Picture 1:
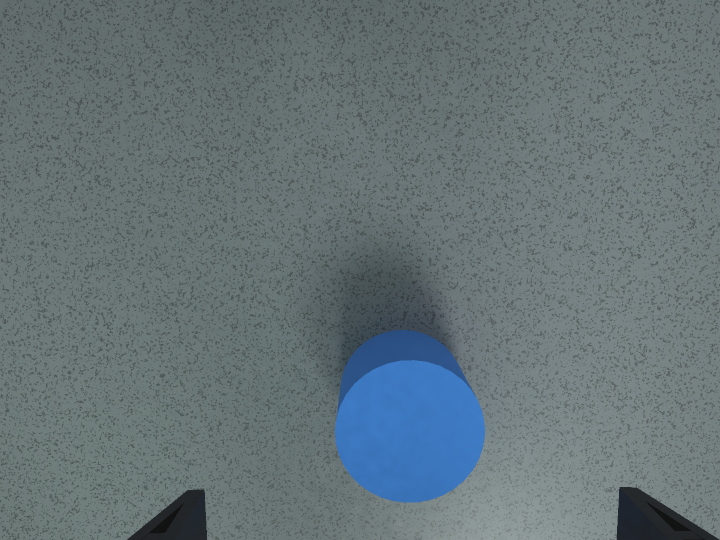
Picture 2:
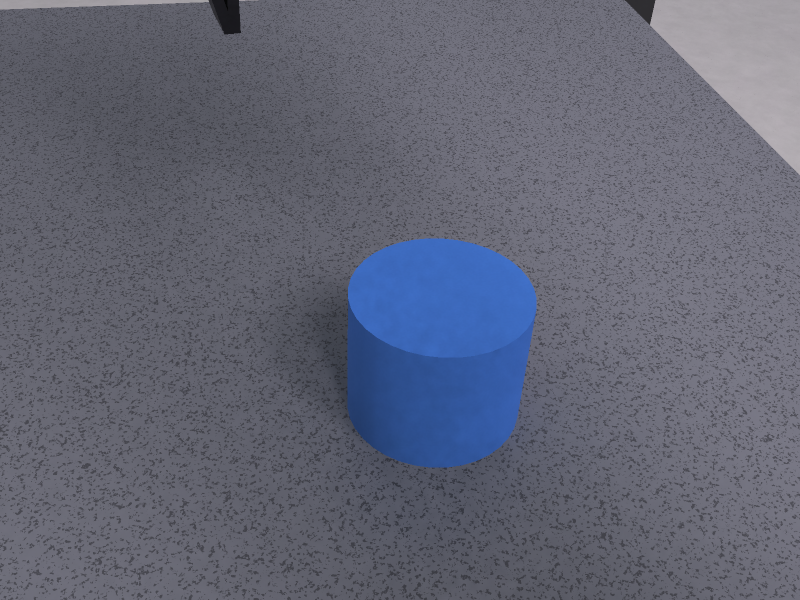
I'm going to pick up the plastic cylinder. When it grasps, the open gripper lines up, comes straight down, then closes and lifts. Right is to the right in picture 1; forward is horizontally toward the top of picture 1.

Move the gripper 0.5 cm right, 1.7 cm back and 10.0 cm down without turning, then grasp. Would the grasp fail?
No.

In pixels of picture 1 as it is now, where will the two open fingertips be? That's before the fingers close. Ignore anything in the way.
[286, 417] and [520, 416]
